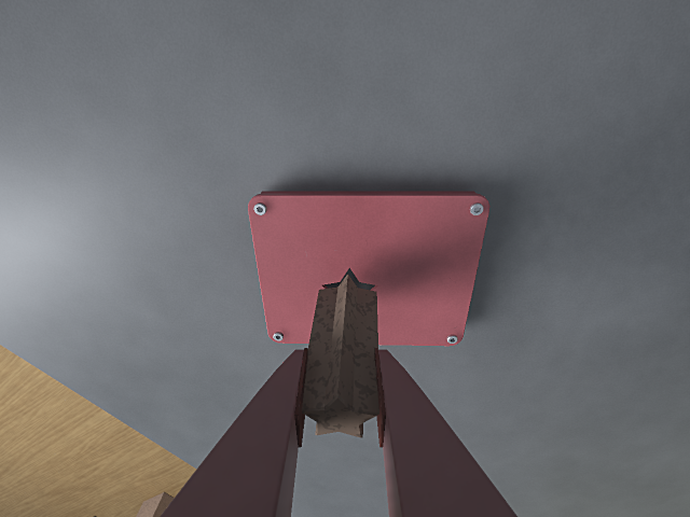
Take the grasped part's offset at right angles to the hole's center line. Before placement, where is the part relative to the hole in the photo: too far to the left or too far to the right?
It's too far to the left.

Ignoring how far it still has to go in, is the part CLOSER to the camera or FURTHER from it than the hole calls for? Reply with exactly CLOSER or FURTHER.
CLOSER

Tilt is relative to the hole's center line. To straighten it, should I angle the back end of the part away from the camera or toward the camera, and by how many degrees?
Toward the camera, 7 degrees
